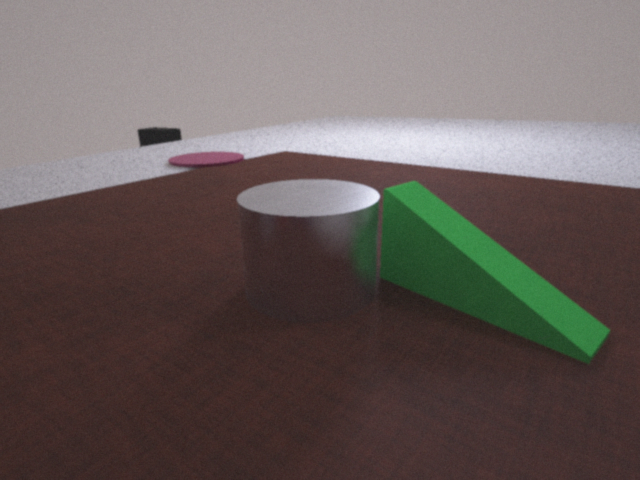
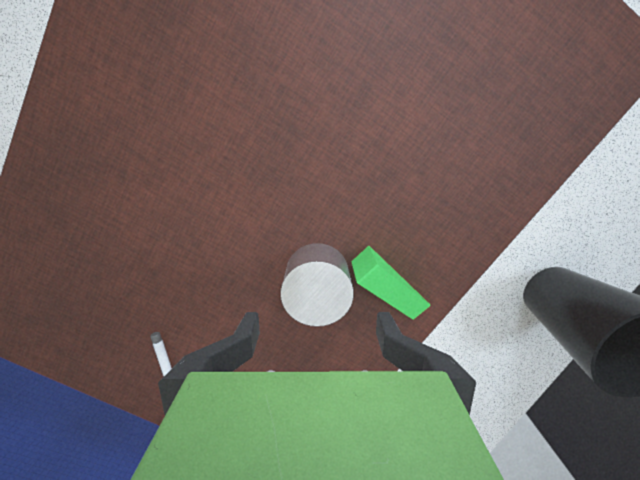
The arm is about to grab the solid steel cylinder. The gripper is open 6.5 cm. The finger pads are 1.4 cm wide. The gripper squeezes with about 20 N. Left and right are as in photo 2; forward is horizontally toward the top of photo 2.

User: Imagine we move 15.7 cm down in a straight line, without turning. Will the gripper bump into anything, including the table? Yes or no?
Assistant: Yes
